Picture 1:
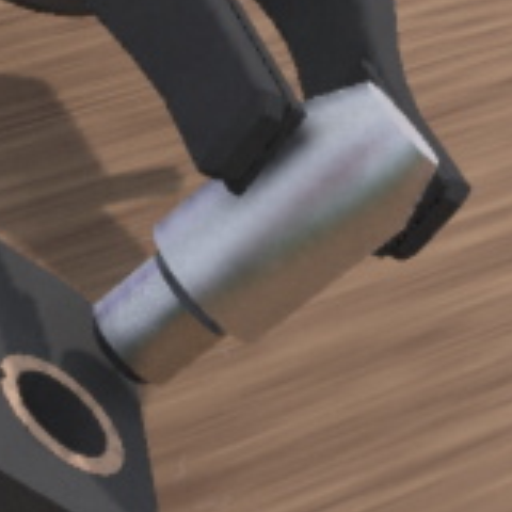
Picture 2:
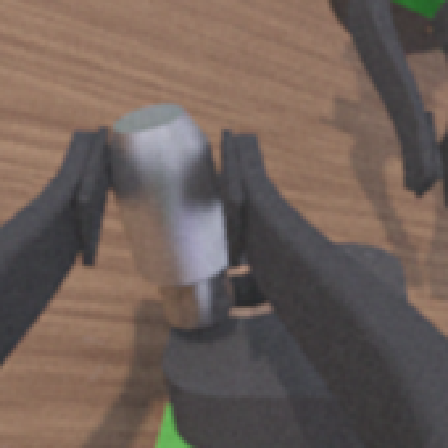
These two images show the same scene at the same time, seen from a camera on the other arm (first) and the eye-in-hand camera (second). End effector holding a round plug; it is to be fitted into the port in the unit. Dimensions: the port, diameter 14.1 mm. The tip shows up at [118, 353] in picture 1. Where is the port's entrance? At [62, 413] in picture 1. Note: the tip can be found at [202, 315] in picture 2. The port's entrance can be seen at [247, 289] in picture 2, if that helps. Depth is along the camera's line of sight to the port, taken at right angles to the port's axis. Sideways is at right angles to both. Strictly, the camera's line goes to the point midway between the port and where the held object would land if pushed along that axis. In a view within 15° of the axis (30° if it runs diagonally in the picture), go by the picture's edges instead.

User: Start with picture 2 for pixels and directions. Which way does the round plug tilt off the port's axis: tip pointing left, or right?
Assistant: Right

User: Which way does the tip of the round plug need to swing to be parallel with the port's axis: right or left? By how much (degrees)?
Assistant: Left, 7°

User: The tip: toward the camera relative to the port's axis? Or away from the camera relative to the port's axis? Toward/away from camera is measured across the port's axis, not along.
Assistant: Toward
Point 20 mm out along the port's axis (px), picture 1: [178, 297]
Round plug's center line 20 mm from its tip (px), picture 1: [244, 251]
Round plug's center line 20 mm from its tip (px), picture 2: [178, 229]
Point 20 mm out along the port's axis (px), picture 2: [240, 207]
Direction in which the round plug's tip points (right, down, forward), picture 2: [0.19, 0.91, 0.37]
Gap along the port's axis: 3.8 mm
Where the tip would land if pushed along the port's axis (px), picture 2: [204, 331]
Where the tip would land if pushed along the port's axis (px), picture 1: [98, 373]

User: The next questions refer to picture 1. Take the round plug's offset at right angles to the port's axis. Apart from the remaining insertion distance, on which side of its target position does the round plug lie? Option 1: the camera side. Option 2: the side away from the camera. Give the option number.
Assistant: 2
